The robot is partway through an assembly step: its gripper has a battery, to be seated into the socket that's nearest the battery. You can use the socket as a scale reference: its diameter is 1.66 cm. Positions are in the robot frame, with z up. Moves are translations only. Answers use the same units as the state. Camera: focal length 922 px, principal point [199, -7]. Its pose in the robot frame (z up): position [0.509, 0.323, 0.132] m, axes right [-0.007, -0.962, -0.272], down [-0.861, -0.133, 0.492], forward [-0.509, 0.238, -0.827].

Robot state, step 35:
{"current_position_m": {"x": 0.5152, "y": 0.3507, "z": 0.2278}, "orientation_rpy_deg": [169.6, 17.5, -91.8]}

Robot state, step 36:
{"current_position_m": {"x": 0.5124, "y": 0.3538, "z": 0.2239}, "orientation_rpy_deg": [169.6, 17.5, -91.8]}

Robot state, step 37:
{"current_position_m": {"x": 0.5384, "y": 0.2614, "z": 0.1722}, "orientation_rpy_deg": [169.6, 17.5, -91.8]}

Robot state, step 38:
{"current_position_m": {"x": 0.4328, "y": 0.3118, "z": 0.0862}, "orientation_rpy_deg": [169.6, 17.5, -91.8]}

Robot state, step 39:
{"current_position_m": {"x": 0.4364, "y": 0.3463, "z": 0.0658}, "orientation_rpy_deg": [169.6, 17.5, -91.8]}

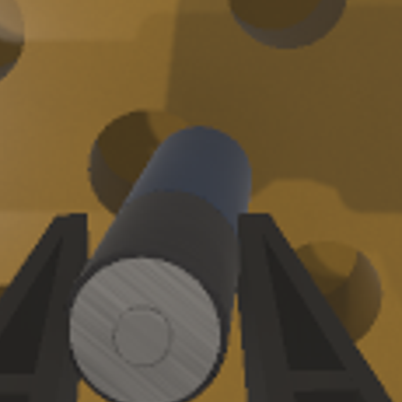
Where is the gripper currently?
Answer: {"x": 0.4364, "y": 0.3463, "z": 0.0658}

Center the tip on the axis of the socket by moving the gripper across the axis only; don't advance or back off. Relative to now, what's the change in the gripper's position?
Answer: {"x": 0.0011, "y": 0.0070, "z": 0.0018}

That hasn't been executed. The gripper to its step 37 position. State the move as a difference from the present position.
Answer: {"x": 0.1020, "y": -0.0849, "z": 0.1064}

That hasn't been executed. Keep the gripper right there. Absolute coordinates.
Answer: {"x": 0.4364, "y": 0.3463, "z": 0.0658}
